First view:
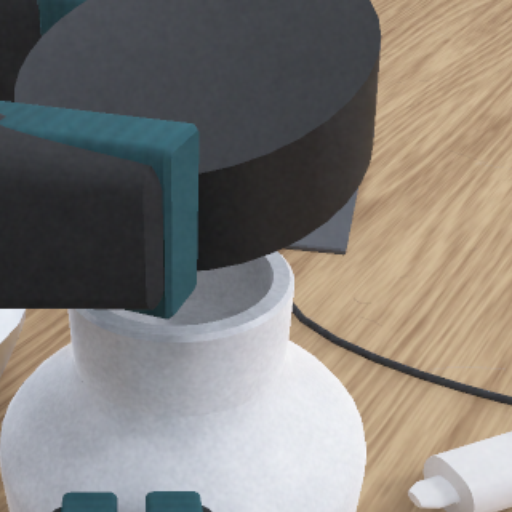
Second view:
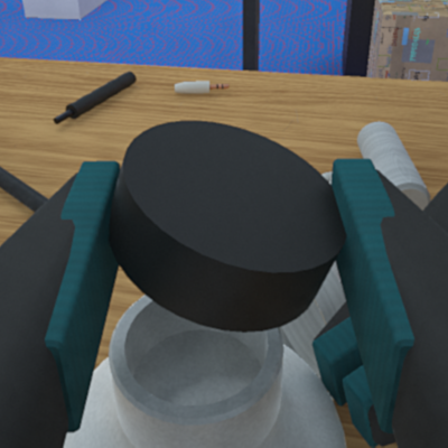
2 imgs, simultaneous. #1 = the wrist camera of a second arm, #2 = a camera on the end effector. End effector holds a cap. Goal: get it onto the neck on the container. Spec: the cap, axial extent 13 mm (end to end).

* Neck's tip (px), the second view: (196, 339)

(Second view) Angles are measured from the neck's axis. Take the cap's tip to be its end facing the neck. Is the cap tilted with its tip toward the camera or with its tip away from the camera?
It's tilted 3° with its tip away from the camera.

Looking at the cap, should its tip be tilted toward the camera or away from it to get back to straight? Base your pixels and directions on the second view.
toward

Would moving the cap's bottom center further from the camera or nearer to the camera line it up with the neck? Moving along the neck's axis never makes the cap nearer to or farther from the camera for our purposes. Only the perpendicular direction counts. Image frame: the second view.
Nearer
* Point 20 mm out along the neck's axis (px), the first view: (178, 131)
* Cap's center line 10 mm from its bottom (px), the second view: (232, 196)
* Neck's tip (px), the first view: (178, 273)
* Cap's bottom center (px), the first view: (202, 154)
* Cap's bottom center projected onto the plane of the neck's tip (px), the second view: (217, 318)
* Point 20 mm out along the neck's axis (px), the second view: (192, 255)

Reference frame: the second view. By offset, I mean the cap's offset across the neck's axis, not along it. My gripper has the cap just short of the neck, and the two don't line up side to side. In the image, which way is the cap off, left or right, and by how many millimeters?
Right, 4.2 mm

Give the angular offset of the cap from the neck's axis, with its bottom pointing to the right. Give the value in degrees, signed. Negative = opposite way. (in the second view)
-18

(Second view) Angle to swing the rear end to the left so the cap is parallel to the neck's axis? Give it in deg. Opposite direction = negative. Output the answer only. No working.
18
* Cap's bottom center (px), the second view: (215, 240)
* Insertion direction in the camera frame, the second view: [0.02, 0.89, 0.45]
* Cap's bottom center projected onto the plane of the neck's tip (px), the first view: (199, 293)
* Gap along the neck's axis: 19.2 mm
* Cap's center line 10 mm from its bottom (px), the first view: (191, 78)
